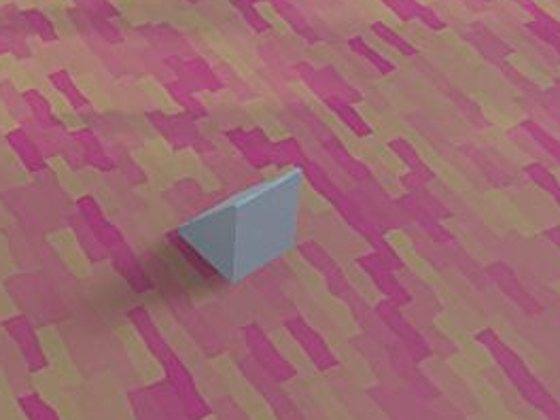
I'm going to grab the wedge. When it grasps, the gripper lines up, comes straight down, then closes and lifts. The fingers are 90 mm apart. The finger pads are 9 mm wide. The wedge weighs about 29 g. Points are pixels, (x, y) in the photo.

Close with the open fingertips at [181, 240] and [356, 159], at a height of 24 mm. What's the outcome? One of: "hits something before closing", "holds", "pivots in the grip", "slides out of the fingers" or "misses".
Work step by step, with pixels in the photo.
Way in: clear.
The fingers overlap it by 17 mm from their tips.
Width at the pads: 34 mm
Once gripped, the pads press on it head-on.
Weight: about 29 g
Center of mass: [245, 221], 2 mm horizontally from the middle of where it's gripped
The pads can hold that.
Answer: holds
